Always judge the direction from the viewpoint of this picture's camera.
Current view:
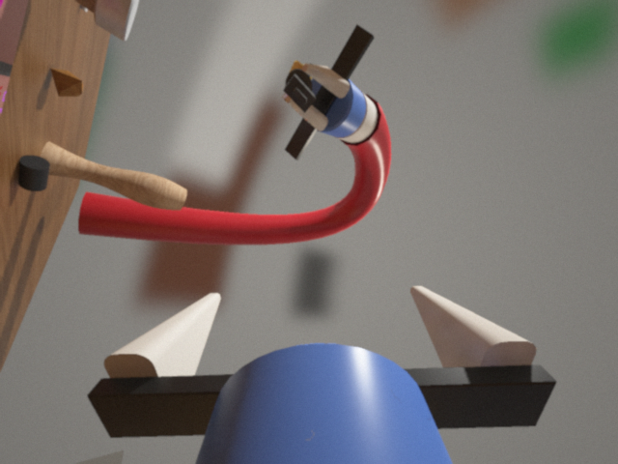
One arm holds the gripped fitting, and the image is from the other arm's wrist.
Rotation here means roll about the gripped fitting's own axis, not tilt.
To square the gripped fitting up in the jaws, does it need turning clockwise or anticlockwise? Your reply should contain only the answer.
anticlockwise

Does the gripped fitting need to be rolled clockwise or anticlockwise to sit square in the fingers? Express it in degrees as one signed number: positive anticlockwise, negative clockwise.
11
